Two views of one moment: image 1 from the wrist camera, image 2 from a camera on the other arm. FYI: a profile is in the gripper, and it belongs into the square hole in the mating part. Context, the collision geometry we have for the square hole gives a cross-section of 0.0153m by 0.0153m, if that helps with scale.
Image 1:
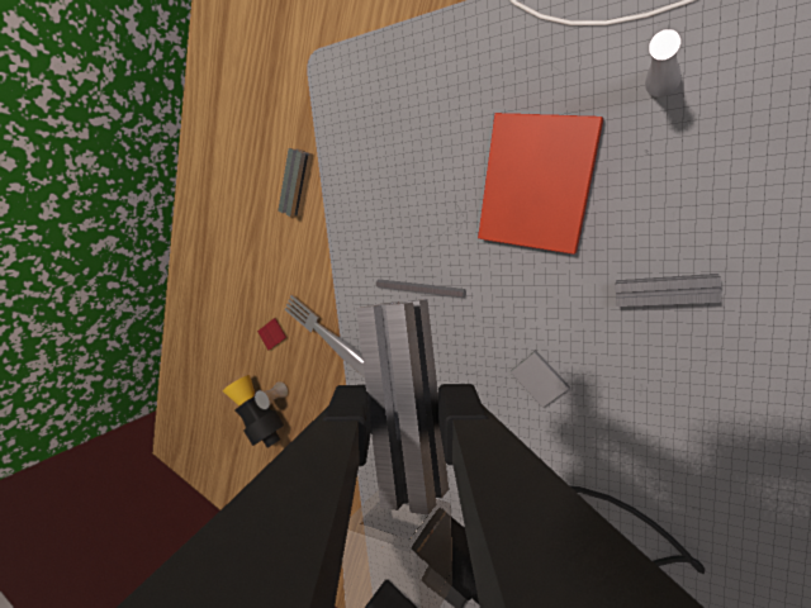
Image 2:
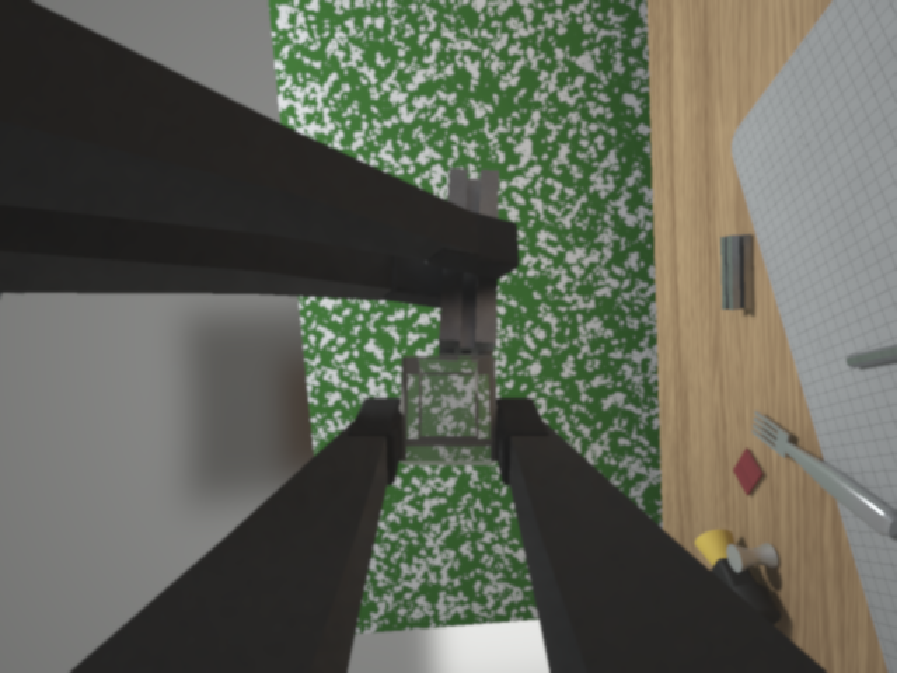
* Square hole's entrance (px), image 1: [397, 514]
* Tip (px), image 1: [415, 498]
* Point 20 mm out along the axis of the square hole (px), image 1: [395, 448]
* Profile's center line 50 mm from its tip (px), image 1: [395, 328]
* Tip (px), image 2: [466, 351]
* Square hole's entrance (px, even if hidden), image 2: [448, 366]
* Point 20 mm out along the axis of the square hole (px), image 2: [448, 298]
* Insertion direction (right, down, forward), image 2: [0.00, 0.96, -0.29]
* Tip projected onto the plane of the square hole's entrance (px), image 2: [466, 363]
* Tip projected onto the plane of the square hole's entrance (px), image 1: [415, 508]

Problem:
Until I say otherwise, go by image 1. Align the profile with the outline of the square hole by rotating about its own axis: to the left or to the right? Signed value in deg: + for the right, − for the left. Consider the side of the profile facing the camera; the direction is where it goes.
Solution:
-1

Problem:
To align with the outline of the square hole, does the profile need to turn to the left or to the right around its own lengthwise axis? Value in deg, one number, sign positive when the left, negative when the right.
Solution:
1

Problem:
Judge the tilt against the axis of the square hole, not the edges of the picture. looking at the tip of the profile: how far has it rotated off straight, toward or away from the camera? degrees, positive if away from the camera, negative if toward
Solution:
-6°

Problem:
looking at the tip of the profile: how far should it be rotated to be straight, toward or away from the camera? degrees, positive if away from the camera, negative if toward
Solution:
+6°

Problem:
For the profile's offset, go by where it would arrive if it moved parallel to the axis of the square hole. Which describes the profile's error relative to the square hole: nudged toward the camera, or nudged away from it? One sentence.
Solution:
It's nudged away from the camera.

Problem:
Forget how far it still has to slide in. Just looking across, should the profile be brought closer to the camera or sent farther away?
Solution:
closer

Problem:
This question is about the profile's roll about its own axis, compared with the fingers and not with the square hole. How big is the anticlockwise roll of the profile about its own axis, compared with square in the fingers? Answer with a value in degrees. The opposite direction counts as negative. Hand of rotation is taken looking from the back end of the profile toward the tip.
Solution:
-28

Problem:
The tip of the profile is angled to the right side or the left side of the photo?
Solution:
It is angled to the right side.

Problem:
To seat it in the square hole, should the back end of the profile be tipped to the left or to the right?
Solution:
right

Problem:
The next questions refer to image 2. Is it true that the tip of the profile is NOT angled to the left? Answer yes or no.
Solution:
no

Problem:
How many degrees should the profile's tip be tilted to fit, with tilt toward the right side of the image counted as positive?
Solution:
3°

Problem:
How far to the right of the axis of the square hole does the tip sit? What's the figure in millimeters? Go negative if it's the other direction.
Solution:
4.9

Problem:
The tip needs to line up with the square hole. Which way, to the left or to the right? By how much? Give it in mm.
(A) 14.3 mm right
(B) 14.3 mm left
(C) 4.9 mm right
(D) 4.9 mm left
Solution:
D
